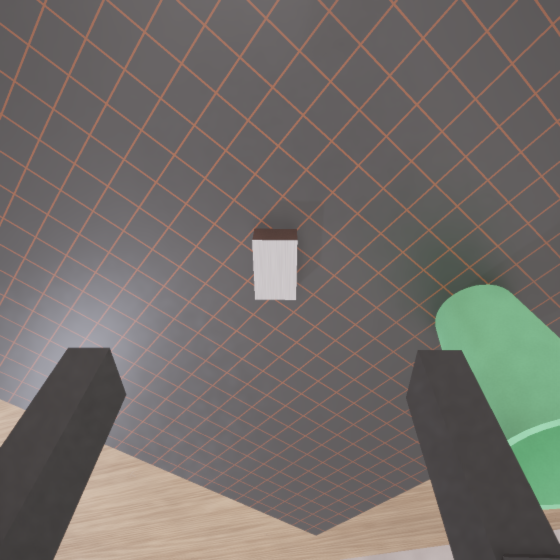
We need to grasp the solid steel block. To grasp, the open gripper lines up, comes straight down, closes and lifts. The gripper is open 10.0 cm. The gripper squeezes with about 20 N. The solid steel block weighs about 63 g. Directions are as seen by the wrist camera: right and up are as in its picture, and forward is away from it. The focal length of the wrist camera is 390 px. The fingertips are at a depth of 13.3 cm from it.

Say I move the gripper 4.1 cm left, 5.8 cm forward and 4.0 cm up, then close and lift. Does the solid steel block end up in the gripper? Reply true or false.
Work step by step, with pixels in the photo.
Open fingertips: [85, 263] and [287, 263]
Their height above the table: 0.7 cm
Way in: a finger hits the solid steel block at [297, 248].
Answer: false

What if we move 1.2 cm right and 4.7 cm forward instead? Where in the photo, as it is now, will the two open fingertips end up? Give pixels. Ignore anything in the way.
[186, 347] and [402, 348]

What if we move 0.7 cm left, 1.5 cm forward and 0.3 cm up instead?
[118, 354] and [379, 356]

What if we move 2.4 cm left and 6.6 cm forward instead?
[124, 341] and [319, 342]

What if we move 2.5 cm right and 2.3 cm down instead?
[192, 436] and [486, 440]

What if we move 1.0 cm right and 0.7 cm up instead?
[147, 351] and [439, 353]

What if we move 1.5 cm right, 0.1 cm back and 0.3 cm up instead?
[161, 361] and [456, 363]

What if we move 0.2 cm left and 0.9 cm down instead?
[112, 398] and [404, 401]
